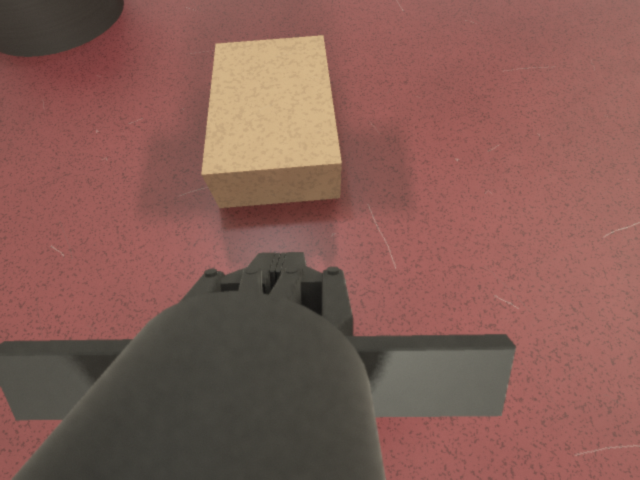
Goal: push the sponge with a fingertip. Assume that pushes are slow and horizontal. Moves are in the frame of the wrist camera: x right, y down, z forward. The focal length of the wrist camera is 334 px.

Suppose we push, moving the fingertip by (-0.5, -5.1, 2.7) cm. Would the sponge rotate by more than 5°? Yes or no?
No

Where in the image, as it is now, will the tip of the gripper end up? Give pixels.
(277, 169)

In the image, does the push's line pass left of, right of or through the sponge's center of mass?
Through it

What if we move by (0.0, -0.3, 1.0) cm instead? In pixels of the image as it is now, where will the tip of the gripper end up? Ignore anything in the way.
(284, 264)
